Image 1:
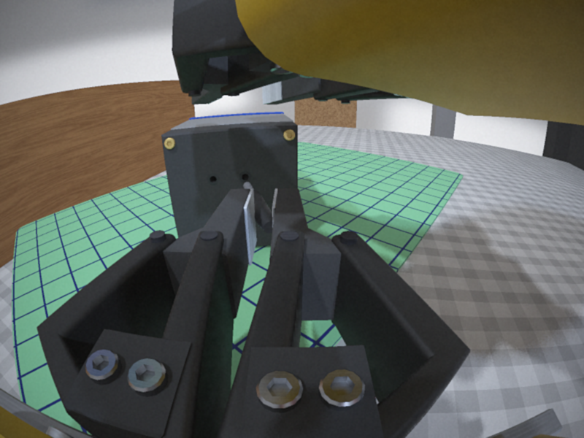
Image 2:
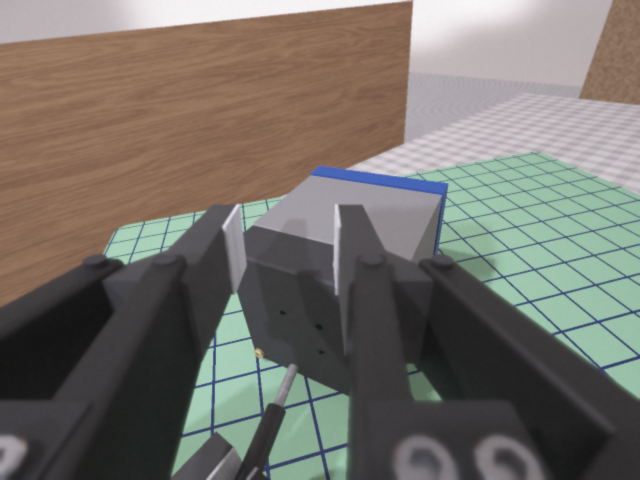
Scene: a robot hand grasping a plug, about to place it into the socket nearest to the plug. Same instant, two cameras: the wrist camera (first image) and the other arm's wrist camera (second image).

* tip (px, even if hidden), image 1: [246, 185]
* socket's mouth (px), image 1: [245, 177]
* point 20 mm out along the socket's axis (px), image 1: [244, 187]
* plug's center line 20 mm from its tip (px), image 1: [254, 198]
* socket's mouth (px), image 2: [319, 327]
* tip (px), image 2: [294, 366]
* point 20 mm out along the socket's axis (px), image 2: [296, 361]
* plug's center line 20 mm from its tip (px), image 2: [274, 414]
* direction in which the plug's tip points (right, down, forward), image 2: [0.30, -0.58, 0.75]
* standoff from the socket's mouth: 23.6 mm
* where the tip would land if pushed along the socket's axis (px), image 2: [321, 324]
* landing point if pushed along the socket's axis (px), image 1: [247, 172]
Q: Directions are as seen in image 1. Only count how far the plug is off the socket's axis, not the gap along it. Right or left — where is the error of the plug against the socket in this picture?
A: Right
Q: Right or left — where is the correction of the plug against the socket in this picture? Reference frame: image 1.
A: Left
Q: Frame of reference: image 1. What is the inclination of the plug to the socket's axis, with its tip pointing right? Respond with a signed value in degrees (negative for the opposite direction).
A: -10.4
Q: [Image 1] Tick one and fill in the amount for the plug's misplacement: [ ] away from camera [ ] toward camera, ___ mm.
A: Toward camera, 2.8 mm
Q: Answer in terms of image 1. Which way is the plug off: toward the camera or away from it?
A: Toward the camera, 2.8 mm.
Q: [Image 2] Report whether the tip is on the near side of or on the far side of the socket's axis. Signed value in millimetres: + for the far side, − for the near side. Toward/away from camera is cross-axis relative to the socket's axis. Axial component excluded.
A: -3.0
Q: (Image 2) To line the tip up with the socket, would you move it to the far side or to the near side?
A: far side
